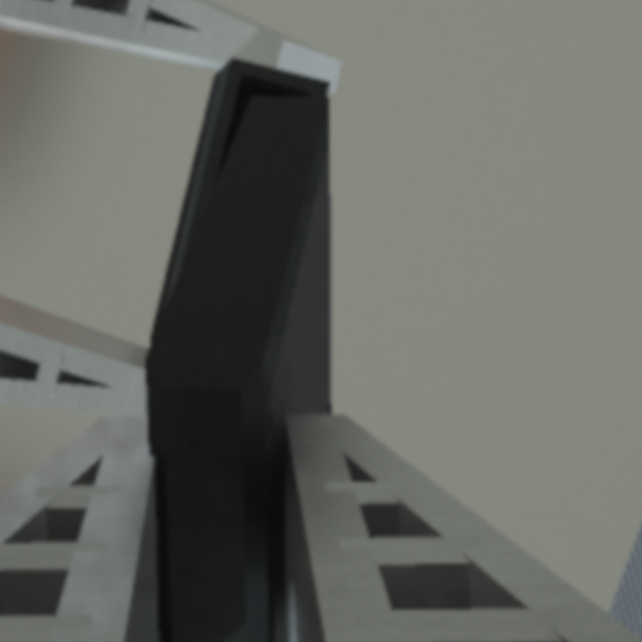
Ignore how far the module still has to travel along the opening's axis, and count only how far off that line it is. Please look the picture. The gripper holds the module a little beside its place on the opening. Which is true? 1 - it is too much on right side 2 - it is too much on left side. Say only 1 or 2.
1

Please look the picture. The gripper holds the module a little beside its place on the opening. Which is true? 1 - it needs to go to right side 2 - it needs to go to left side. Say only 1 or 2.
2

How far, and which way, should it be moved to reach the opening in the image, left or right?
4 mm left

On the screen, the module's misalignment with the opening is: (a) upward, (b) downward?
(b) downward

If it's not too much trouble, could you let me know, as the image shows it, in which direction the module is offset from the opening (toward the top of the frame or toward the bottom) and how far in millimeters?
Toward the bottom of the frame, 1 mm

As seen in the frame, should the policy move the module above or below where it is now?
Above

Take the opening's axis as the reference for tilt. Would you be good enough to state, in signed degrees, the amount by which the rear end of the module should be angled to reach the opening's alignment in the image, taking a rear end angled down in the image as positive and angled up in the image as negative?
-18°

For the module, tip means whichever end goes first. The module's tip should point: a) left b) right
a

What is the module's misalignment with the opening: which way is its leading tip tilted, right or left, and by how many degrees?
Right, 10 degrees

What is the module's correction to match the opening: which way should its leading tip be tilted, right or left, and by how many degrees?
Left, 10 degrees

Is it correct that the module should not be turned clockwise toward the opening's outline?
No

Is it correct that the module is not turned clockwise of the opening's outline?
Yes
